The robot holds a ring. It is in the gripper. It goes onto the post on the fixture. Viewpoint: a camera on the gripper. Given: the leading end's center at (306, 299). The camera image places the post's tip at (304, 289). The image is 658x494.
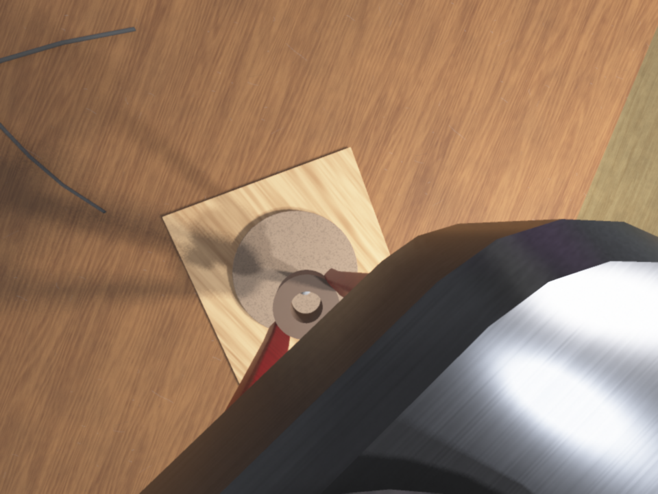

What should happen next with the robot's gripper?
It's lined up and straight, so push it straight on.
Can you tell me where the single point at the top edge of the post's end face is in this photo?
(304, 283)
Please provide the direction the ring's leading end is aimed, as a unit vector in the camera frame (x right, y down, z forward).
[-0.11, -0.07, 0.99]
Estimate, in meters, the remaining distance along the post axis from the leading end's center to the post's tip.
Can't tell exactly from nearly end-on: about 0.0060 to 0.0280 m. A look from the side would help.
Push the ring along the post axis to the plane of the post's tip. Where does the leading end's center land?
(305, 291)
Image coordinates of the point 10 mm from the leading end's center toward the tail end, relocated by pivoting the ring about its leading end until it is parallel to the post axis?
(306, 303)
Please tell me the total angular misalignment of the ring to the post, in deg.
0
